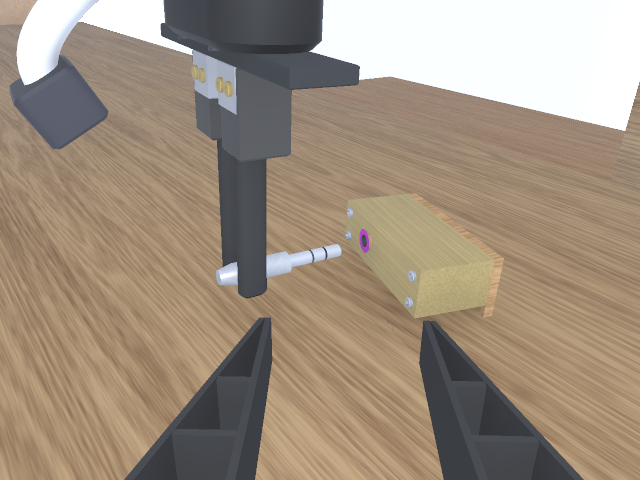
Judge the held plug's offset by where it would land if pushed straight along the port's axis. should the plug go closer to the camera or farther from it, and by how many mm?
farther from the camera, 8.9 mm

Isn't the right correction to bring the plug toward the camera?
No

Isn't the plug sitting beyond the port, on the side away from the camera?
No

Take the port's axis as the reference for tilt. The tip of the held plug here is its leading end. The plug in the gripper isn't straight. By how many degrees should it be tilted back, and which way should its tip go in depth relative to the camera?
9°, tip toward the camera

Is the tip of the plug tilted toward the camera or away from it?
away

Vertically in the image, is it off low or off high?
Low

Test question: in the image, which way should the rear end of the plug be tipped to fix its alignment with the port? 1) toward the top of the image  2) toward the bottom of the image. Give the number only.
1

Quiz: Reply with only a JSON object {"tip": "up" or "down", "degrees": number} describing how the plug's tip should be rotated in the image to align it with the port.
{"tip": "down", "degrees": 5}

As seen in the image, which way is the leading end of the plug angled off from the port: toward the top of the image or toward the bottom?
top
